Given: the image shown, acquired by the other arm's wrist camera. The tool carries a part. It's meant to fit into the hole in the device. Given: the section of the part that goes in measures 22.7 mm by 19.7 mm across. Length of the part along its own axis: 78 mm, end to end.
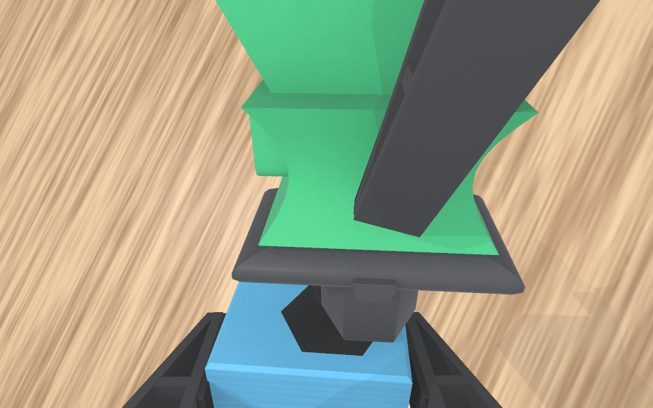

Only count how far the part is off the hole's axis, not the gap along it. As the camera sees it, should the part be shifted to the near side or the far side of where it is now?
the near side
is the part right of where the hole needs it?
yes
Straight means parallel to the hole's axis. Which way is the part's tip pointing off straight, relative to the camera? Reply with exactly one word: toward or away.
away
